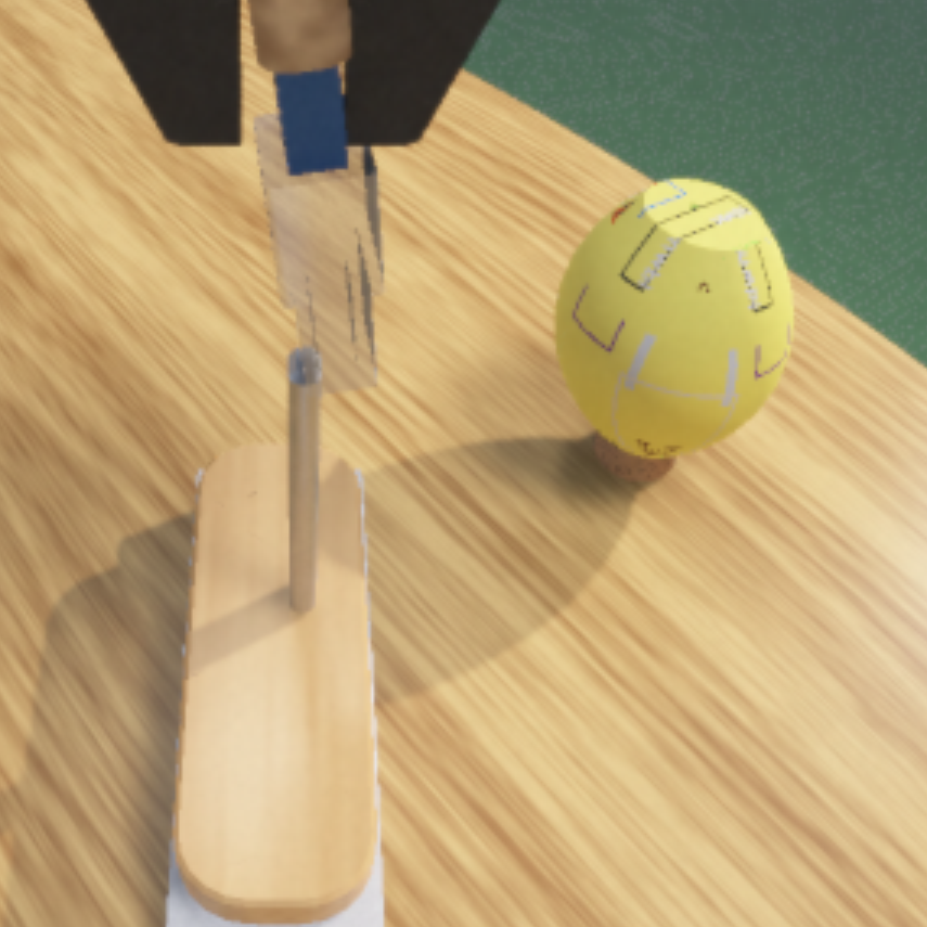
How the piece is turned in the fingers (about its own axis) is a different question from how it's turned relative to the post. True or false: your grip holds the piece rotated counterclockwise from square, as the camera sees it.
True

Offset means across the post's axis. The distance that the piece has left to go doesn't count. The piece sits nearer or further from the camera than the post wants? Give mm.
Nearer, 2.0 mm.

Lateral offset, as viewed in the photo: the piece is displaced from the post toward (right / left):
Right

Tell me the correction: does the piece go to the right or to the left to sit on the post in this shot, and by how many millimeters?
To the left, 3.8 millimeters

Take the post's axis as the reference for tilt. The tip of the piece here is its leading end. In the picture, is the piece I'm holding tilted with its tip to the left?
No

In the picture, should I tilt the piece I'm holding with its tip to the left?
Yes

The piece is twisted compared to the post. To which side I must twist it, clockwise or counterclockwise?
Clockwise

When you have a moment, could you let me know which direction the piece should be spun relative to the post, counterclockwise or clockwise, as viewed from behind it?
Clockwise

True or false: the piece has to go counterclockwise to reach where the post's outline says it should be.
False.

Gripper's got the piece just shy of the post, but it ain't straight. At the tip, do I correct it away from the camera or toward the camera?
Toward
